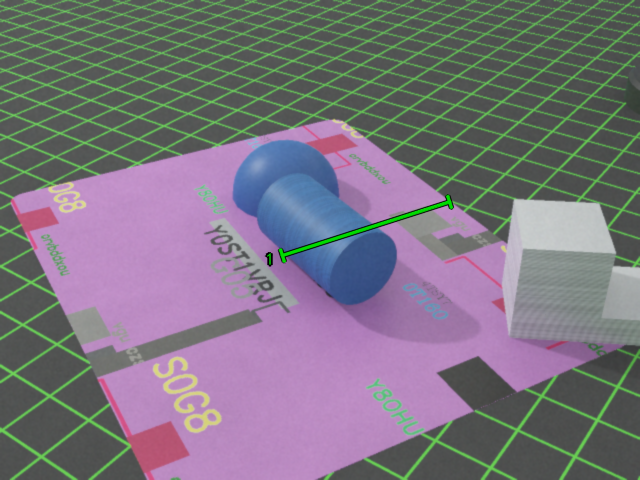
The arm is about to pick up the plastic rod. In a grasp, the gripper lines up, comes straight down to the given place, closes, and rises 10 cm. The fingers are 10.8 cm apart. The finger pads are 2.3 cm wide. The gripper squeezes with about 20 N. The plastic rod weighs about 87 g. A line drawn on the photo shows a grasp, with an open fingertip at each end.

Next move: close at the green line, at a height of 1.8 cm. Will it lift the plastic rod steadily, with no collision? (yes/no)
yes

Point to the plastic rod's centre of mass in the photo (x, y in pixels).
(324, 236)
